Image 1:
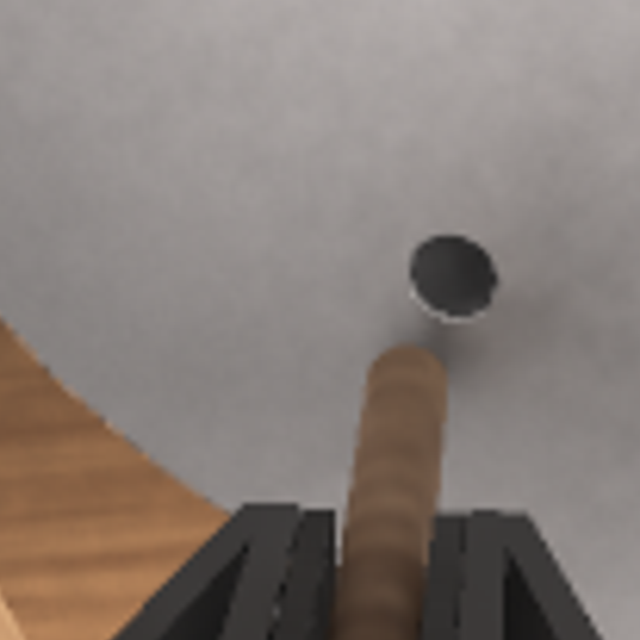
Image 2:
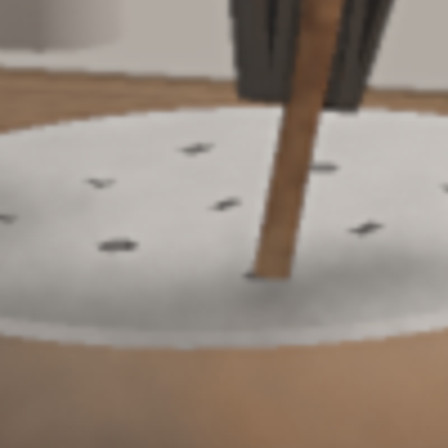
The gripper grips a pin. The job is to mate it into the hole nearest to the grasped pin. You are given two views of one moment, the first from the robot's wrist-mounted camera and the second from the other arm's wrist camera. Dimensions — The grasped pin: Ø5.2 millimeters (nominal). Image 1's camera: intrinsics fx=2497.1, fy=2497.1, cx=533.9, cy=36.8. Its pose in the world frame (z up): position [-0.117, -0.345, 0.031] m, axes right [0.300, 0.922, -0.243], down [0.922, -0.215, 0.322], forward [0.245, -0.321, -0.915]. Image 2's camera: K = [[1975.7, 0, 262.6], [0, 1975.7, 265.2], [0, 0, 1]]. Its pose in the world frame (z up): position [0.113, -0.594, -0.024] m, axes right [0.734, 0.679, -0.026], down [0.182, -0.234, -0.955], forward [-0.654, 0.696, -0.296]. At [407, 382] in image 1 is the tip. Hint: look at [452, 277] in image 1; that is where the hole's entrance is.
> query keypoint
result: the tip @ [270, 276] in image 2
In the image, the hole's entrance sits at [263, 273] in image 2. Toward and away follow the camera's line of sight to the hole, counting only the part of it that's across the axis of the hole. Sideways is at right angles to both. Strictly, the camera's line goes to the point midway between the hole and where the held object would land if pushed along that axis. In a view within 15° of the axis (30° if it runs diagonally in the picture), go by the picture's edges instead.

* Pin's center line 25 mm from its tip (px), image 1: [381, 599]
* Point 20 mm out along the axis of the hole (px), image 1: [353, 426]
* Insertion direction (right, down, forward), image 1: [0.24, -0.32, 0.91]
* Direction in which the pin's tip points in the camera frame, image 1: [0.01, -0.33, 0.94]
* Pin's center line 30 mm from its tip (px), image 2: [312, 56]
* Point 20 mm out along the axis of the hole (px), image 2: [259, 133]
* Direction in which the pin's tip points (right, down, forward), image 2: [-0.18, 0.97, 0.18]
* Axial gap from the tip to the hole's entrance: 1.9 mm
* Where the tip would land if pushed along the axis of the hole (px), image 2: [271, 289]
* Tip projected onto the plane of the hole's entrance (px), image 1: [416, 369]

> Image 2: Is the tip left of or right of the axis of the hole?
Right

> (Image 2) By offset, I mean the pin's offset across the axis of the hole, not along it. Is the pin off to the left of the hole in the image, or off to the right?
It's off to the right.

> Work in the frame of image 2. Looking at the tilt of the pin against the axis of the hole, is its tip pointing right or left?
Left

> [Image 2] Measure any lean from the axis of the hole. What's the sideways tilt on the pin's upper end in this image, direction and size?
Right, 11.9°

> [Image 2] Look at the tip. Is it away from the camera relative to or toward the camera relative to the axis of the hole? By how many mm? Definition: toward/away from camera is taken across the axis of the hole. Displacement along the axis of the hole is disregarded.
Toward, 7.0 mm

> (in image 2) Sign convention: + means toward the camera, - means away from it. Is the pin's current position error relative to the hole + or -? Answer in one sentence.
The error is +.

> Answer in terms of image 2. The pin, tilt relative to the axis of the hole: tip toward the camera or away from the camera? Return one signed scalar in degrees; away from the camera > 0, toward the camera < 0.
-6.5

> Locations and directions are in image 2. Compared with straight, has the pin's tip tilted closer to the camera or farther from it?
Closer to the camera.

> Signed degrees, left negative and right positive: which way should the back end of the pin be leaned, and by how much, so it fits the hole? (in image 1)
-11.7°

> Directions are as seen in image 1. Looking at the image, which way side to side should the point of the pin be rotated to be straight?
Right
